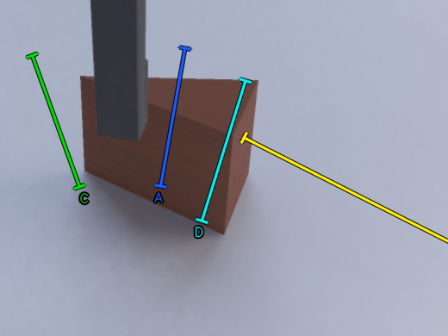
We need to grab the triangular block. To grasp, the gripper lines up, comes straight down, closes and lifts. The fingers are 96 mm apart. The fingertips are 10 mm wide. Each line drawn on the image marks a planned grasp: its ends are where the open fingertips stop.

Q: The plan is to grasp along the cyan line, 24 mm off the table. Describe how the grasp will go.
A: It's held firmly, and lifts cleanly.
